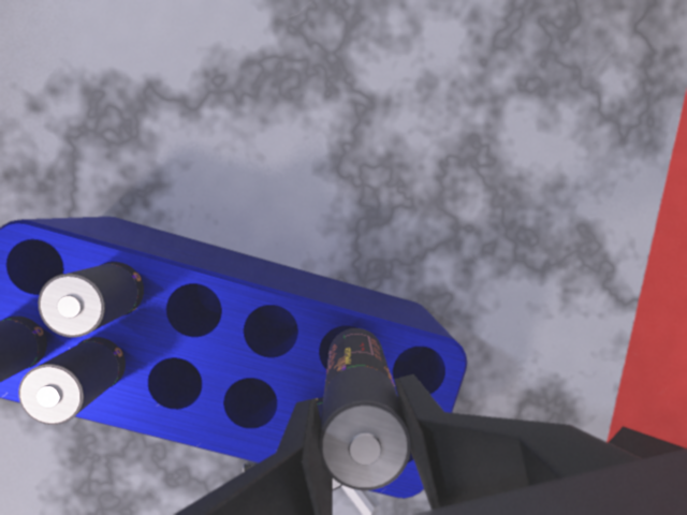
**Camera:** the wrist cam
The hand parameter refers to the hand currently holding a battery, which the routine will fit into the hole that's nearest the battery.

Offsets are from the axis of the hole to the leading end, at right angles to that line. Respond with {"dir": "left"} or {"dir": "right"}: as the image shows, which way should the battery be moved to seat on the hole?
{"dir": "left"}
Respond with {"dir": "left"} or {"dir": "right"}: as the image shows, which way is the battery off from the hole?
{"dir": "right"}
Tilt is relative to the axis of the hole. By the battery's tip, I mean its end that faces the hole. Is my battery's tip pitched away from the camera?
Yes.
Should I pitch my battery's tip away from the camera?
No.
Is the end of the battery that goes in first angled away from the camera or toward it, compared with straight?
away
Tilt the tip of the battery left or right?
Left
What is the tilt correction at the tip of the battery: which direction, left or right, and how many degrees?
Left, 2°
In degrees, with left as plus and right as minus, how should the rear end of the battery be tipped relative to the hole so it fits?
-2°
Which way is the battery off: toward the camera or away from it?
Toward the camera, 0.7 mm.
